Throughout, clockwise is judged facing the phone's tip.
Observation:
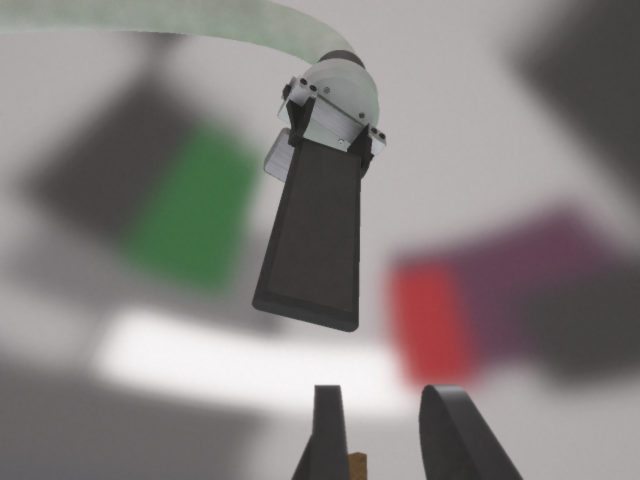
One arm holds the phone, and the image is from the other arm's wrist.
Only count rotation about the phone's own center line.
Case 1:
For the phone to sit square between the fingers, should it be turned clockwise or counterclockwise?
clockwise
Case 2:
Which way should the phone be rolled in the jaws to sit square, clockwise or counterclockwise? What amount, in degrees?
15 degrees clockwise
